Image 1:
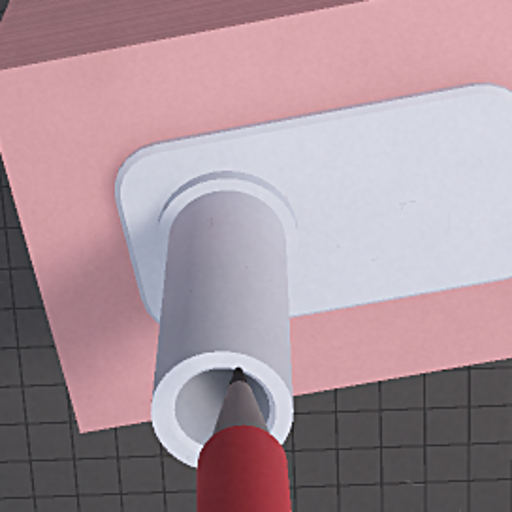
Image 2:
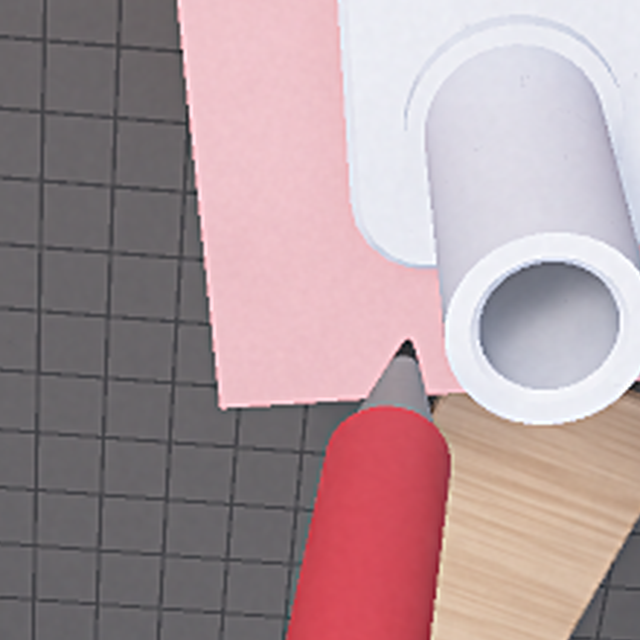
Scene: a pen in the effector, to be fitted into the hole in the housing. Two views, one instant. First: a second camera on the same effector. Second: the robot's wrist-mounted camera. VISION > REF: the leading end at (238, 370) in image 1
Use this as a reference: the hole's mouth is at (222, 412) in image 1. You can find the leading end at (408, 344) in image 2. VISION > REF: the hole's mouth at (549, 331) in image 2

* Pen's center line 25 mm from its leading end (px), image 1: (242, 483)
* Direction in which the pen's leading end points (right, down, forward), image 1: [-0.03, -0.21, 0.98]
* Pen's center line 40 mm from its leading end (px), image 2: (367, 584)
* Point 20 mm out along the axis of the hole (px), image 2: (569, 443)
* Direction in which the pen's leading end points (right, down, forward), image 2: [0.11, -0.58, 0.80]
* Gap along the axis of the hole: 1.0 cm
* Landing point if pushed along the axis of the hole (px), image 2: (403, 290)
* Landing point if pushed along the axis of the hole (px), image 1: (239, 324)
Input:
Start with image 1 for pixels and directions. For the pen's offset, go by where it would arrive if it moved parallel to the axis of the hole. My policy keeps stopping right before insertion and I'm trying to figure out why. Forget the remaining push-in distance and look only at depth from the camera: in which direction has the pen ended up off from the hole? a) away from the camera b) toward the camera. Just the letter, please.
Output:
b
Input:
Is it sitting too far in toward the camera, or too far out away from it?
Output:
Too far in toward the camera
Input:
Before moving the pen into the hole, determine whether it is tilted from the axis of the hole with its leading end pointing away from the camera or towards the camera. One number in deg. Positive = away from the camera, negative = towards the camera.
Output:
+6
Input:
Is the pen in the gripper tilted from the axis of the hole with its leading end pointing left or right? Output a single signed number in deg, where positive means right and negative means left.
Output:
-1
